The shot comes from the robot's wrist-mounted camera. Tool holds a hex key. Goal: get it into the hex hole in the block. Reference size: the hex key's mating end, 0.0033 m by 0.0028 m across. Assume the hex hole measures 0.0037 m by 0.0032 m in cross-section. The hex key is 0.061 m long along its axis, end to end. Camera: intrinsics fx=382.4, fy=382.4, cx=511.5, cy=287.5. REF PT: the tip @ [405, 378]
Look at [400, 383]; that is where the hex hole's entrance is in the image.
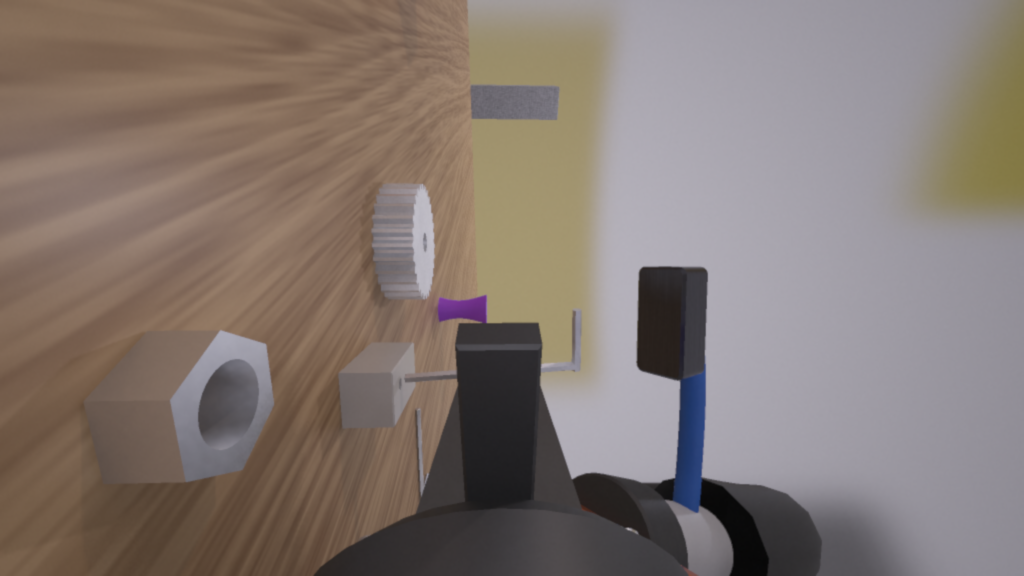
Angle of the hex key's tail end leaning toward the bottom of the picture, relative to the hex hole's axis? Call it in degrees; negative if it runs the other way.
-4
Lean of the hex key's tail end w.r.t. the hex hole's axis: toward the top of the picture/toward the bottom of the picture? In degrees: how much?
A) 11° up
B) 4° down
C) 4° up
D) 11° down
C
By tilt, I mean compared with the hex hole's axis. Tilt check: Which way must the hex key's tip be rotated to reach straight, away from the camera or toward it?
The tip must be rotated 3° away from the camera.
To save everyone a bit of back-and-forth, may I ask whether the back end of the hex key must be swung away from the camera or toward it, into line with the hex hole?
Toward
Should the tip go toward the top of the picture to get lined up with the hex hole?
no
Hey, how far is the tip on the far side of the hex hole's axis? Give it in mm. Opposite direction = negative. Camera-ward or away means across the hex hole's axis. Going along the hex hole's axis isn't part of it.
0.3
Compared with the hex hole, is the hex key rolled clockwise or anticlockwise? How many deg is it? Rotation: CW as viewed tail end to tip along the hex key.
Can't tell exactly from this view: somewhere between 27° clockwise and 20° anticlockwise. A closer look or another angle would help.
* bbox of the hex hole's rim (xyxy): [399, 378, 401, 389]
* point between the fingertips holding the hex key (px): [498, 365]
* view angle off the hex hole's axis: 76°
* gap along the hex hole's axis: 1.5 mm
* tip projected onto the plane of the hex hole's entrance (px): [401, 378]
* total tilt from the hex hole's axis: 5°
